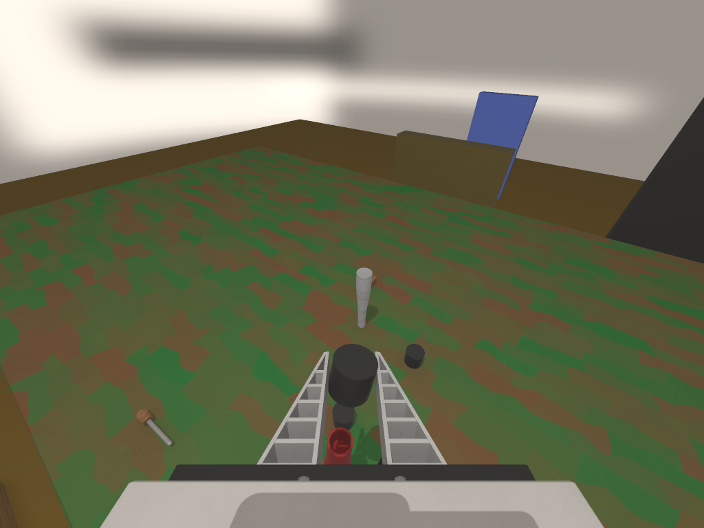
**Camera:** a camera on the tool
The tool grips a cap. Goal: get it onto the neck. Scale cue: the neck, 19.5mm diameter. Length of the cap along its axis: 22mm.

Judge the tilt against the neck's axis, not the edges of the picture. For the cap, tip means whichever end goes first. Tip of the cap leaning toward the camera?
Yes
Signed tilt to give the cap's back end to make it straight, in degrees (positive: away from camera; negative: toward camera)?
-9°
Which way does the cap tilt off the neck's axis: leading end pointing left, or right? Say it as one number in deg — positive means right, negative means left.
-4
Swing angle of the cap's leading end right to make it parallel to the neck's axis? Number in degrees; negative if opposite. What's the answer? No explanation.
+4
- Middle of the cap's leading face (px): (348, 387)
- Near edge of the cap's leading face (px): (346, 407)
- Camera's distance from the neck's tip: 23.9 cm
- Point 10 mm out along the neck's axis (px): (341, 435)
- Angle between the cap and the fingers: 87°
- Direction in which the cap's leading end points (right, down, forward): [-0.17, 0.87, 0.45]
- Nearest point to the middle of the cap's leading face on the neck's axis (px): (347, 388)
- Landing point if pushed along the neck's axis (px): (341, 440)
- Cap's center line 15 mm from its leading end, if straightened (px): (350, 372)
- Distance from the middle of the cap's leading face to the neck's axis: 1 mm
